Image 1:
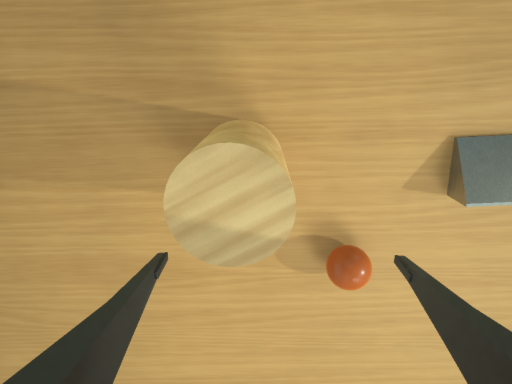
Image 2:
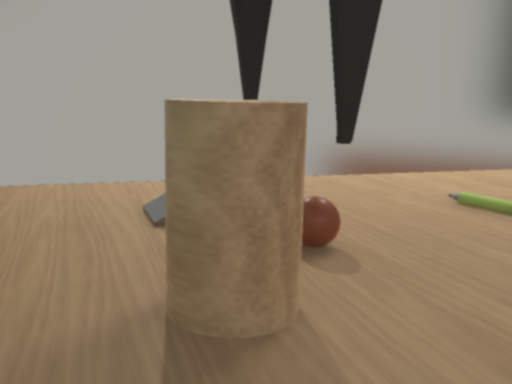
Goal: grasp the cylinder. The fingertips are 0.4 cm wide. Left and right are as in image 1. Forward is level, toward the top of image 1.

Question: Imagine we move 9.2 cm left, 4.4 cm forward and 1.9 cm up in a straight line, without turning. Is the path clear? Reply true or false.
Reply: false
